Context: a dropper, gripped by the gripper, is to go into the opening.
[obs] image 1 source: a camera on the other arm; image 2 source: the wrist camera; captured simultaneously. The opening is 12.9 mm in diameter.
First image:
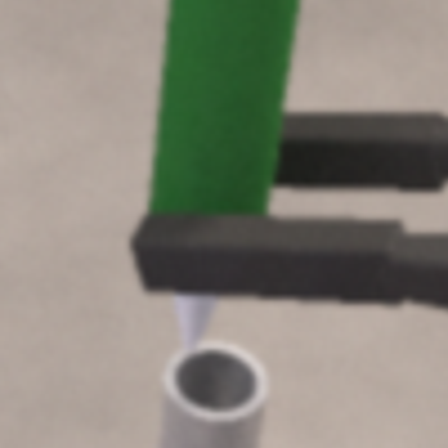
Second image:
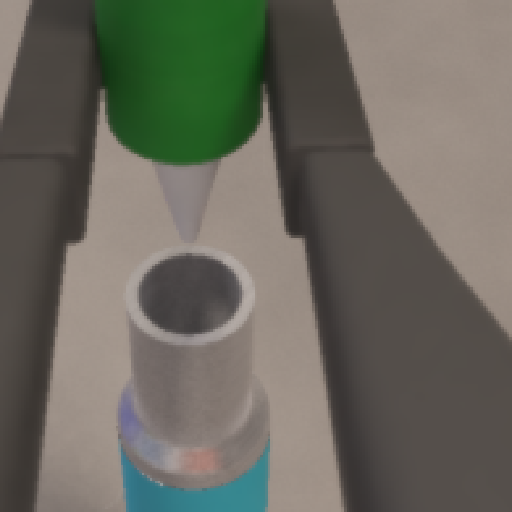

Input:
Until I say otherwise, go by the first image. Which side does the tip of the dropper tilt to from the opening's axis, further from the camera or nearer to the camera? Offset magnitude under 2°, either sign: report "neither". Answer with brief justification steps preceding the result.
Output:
Tip at (190, 346)
50 mm back along its center line: (222, 94)
If it were straight, that would be at (214, 92)
The difference has a component of 1.8 px nearer to the camera
At about 4.42 px/mm, that's 1.8 / 4.42 = 0.4 mm
Its top leans asin(0.4 / 50) = 0° that way
Answer: neither
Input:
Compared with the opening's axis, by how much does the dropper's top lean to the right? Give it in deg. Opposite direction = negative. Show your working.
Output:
Tip at (190, 346)
50 mm back along its center line: (222, 94)
If it were straight, that would be at (214, 92)
The difference has a component of 8.1 px to the right
At about 7.28 px/mm, that's 8.1 / 7.28 = 1.1 mm
Its top leans asin(1.1 / 50) = 1° that way, so its tip points to the left
Answer: 1
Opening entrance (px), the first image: (215, 380)
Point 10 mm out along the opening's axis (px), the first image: (220, 334)
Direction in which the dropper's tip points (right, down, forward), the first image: [-0.03, 0.81, 0.58]
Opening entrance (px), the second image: (189, 293)
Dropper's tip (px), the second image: (188, 236)
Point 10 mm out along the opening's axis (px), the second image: (188, 240)
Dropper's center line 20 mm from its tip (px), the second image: (184, 121)
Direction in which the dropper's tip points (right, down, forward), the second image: [0.03, 0.62, 0.78]
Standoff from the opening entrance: 5.4 mm
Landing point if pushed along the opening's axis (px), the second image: (189, 265)
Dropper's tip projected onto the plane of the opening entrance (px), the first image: (188, 371)
